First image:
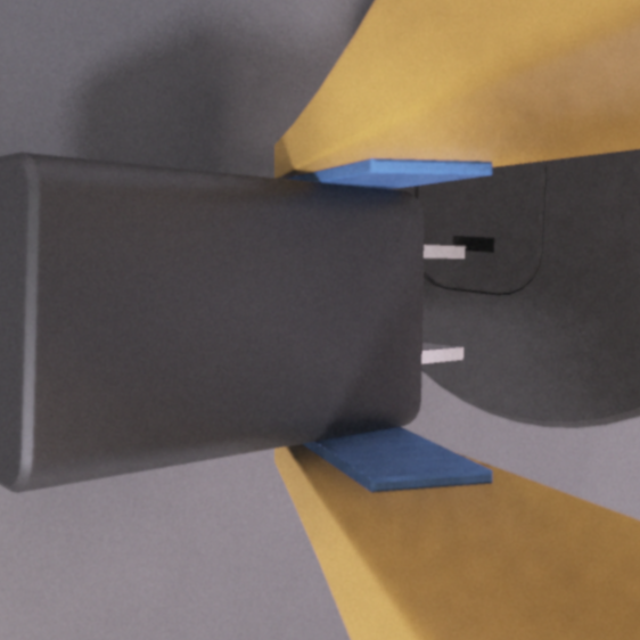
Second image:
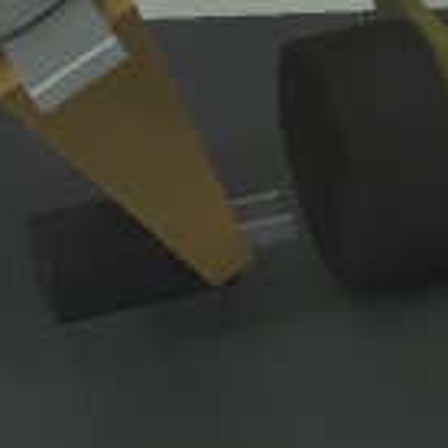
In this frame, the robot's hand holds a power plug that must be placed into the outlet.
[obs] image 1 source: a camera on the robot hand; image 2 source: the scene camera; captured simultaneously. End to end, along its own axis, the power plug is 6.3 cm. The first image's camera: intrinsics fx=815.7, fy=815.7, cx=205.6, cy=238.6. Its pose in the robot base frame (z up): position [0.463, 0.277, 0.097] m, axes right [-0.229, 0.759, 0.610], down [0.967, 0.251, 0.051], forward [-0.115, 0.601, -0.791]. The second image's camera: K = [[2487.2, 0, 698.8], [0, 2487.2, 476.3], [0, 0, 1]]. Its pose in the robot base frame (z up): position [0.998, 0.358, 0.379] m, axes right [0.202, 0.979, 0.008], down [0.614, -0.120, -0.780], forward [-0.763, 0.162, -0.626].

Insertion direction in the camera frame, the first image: [0.79, 0.00, 0.61]
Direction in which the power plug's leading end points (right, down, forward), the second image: [0.91, -0.25, 0.33]
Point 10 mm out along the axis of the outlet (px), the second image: (287, 203)

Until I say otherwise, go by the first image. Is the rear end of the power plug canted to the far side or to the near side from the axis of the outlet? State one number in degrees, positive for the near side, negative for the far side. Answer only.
0
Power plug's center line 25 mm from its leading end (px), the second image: (192, 236)

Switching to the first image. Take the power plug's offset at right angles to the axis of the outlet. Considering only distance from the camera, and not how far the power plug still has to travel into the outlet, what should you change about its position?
Move it farther from the camera

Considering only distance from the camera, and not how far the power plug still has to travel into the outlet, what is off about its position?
It is too close to the camera

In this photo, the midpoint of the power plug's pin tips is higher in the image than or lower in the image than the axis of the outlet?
Lower

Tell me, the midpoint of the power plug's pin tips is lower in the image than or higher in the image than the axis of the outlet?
Lower
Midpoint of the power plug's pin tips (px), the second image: (288, 214)
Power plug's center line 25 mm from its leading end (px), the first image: (306, 305)
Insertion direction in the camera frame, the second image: [0.90, -0.27, 0.35]
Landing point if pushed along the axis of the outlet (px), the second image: (339, 201)

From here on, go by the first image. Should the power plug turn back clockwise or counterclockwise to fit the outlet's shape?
clockwise

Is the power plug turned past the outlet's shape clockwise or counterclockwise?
counterclockwise
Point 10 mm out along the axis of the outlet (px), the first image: (431, 197)
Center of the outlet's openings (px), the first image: (475, 200)
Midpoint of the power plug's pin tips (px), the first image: (444, 301)

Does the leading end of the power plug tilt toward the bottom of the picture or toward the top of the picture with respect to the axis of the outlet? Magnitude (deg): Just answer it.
2 degrees down

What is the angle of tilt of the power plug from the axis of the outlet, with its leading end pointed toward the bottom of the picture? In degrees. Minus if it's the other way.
2
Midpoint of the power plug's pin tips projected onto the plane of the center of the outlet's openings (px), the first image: (504, 297)
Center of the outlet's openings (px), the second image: (323, 194)
